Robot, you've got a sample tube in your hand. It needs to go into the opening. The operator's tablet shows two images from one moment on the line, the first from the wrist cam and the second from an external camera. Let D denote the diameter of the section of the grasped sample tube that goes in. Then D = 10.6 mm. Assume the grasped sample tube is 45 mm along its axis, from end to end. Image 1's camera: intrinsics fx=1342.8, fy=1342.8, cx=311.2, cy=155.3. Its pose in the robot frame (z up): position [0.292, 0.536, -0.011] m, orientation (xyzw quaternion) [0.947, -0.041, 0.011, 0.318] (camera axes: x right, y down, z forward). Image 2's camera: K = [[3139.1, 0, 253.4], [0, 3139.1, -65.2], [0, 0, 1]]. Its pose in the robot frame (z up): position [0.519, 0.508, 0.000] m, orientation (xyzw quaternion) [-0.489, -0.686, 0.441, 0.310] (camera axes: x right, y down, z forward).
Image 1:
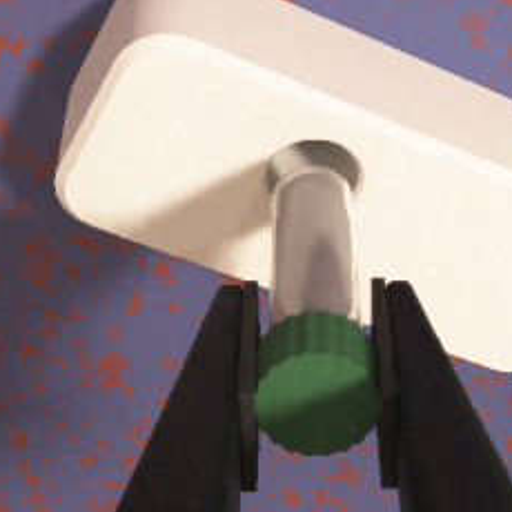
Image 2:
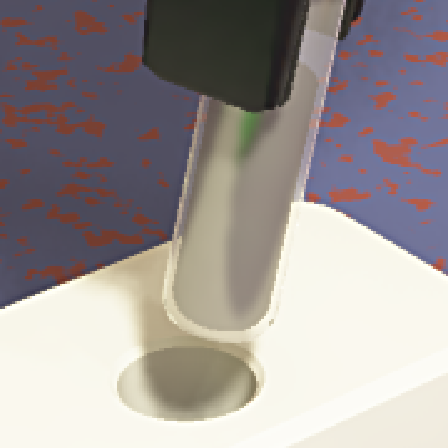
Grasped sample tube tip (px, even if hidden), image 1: [312, 197]
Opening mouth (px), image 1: [312, 180]
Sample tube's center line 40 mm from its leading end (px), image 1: [316, 375]
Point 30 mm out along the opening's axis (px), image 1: [324, 333]
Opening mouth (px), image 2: [186, 377]
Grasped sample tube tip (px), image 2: [217, 312]
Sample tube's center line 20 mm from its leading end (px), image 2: [256, 125]
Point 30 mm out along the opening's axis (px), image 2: [181, 87]
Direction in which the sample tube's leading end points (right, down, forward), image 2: [-0.18, 0.88, 0.45]
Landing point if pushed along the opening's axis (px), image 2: [218, 382]
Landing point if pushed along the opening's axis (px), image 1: [309, 163]

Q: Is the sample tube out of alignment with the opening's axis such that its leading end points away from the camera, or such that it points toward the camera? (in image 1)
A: Away

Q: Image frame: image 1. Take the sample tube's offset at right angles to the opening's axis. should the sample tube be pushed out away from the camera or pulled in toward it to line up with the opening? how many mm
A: pushed out away from the camera, 3 mm

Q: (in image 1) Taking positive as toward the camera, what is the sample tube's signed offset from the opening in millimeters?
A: +3 mm

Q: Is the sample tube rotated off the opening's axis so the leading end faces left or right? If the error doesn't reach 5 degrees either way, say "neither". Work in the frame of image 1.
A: neither

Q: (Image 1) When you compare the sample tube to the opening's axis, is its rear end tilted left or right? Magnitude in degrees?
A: Left, 1 degree

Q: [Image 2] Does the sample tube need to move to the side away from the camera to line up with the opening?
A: Yes

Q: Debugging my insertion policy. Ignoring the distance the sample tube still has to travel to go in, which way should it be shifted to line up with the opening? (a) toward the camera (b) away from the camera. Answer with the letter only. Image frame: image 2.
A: b
